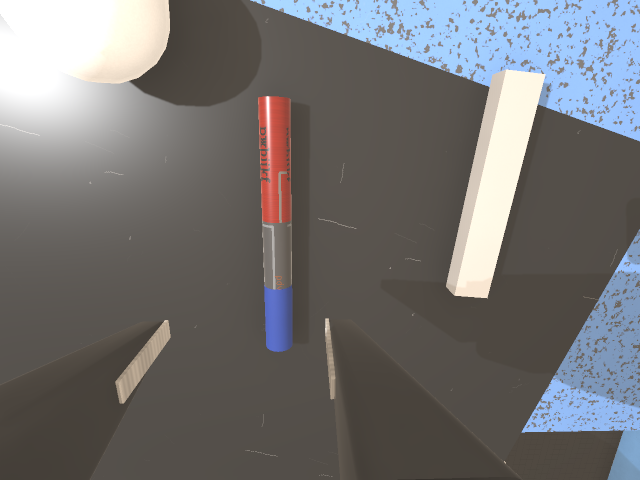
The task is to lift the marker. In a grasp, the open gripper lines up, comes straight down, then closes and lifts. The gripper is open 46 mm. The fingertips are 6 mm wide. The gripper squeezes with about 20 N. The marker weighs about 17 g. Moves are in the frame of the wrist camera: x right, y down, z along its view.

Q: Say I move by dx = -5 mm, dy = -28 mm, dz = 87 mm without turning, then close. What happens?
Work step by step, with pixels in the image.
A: Open fingertips: (230, 236) and (313, 235)
Their height above the table: 8 mm
Way in: clear.
The fingers overlap it by 8 mm from their tips.
Width at the pads: 15 mm
Once gripped, the pads press on it head-on.
Weight: about 17 g
Center of mass: (277, 234), 1 mm horizontally from the middle of where it's gripped
The pads can hold that.
Answer: It's held firmly, and lifts cleanly.
